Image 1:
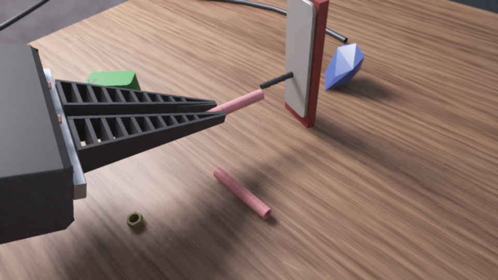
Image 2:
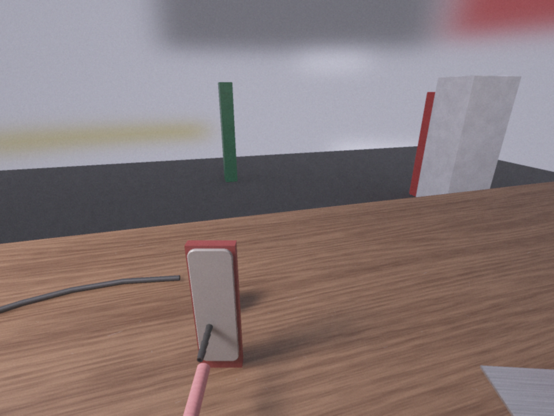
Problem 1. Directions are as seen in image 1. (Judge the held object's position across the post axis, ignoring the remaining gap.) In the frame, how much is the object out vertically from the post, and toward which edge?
5.3 mm, toward the bottom edge

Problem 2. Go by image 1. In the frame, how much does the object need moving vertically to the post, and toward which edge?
5.3 mm, toward the top edge

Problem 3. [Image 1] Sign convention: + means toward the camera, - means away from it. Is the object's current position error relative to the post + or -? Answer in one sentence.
The error is -.

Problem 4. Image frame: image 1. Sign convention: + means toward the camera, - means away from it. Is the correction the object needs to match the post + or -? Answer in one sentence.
The correction is +.

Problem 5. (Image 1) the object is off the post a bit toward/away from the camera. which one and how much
away, 1.6 mm
